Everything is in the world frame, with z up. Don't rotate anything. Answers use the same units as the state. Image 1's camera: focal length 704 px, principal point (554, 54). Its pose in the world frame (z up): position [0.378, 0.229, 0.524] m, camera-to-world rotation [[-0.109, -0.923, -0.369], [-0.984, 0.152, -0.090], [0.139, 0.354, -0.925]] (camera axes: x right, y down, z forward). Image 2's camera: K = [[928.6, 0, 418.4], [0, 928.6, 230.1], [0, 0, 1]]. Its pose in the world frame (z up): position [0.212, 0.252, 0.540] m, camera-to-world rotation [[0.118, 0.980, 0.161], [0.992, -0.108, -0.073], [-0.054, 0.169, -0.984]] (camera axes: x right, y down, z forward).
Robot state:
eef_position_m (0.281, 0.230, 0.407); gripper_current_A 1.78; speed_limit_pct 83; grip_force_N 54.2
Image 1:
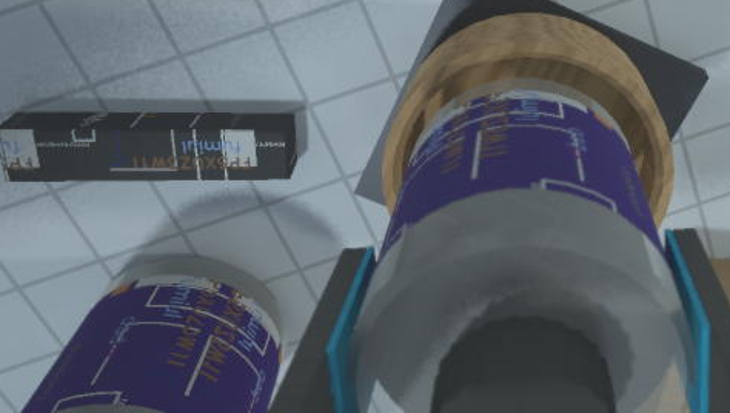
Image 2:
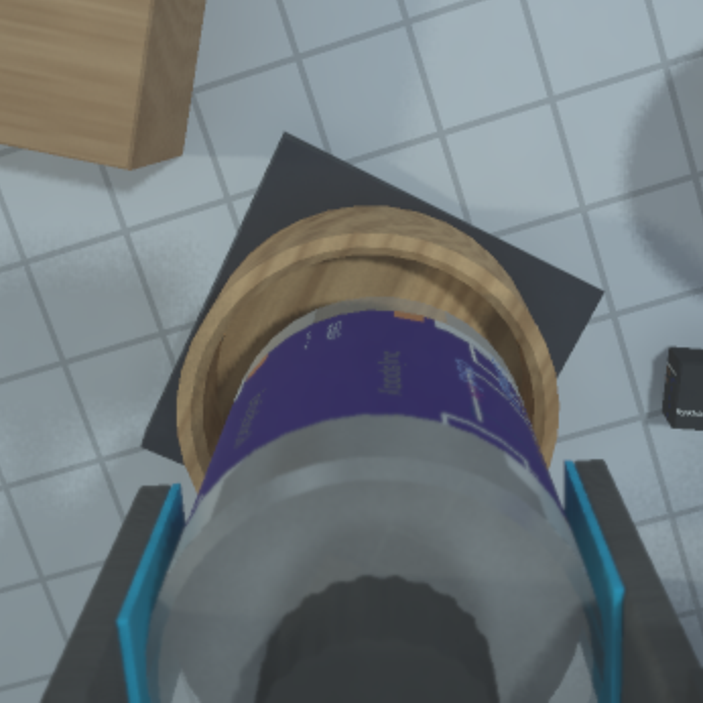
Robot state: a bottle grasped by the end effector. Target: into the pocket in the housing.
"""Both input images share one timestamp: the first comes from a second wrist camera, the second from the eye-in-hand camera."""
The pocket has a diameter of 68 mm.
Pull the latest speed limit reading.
83%

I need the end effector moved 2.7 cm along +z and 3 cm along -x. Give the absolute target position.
(0.251, 0.230, 0.434)
